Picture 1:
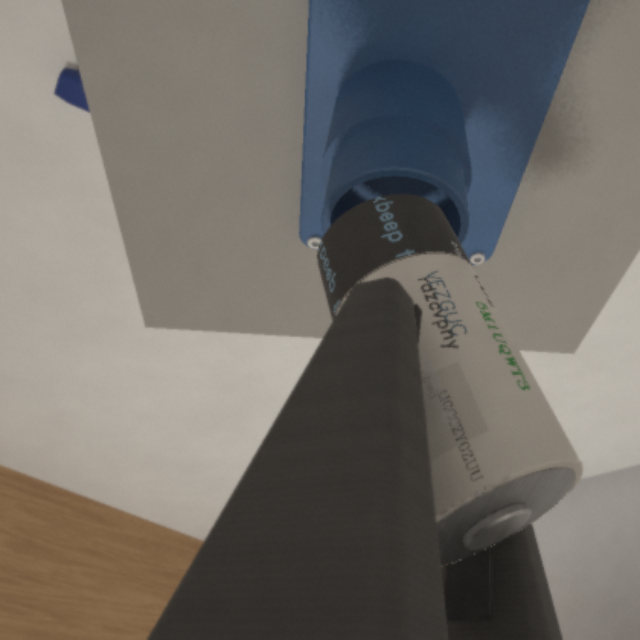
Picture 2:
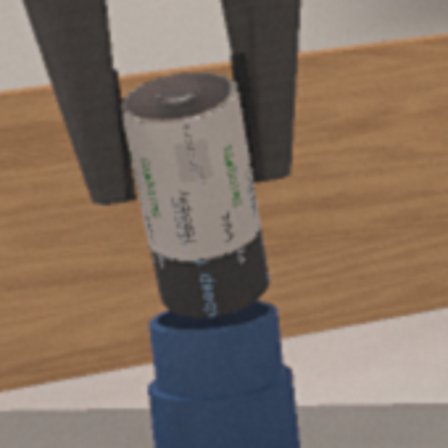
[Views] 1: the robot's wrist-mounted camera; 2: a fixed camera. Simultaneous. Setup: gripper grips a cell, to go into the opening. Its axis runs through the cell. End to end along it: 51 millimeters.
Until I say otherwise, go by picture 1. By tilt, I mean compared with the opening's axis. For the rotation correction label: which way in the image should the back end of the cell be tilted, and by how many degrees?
Left, 17.9°

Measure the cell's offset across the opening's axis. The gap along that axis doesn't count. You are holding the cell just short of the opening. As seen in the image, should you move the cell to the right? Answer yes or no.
Yes

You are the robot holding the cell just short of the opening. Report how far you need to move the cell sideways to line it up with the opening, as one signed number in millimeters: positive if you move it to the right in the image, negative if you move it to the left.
+2.2 mm
